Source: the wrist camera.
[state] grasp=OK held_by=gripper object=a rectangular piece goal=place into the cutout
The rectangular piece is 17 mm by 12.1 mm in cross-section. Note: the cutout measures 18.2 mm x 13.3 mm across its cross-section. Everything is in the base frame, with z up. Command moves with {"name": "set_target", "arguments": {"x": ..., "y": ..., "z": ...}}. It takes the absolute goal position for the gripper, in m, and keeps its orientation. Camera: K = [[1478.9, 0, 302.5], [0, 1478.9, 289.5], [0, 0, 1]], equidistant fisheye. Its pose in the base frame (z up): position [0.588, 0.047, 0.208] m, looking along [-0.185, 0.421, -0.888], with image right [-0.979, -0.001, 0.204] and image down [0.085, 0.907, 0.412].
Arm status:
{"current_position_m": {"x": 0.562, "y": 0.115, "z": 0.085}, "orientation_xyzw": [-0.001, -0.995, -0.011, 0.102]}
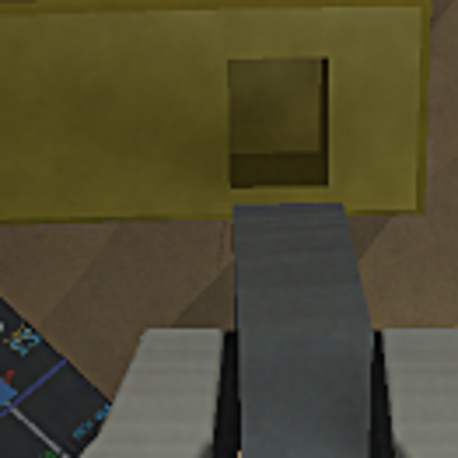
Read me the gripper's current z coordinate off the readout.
0.085

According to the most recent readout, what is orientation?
[-0.001, -0.995, -0.011, 0.102]

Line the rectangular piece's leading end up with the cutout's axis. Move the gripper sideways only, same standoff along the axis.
{"name": "set_target", "arguments": {"x": 0.561, "y": 0.110, "z": 0.085}}
